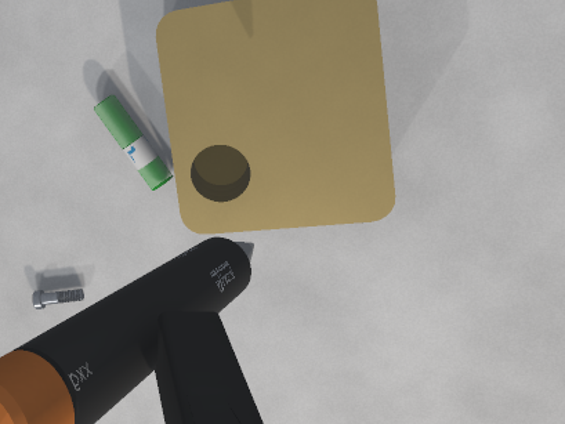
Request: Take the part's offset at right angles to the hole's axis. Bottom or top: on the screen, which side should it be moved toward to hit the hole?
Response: top
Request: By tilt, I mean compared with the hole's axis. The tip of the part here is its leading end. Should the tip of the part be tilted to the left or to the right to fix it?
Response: The tip should be tilted to the left.
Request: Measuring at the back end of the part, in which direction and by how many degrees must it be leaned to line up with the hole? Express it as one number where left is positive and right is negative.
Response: -20°
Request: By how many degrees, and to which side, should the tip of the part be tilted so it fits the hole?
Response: 20° to the left
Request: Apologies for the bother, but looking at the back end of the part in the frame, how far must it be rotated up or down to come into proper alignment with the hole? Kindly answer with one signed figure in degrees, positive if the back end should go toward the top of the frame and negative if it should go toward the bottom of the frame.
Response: -3°
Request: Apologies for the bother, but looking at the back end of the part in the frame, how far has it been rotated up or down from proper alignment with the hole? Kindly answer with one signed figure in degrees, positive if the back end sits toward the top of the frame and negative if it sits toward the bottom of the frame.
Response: +3°
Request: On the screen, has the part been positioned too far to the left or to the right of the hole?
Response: It has been positioned too far to the right.
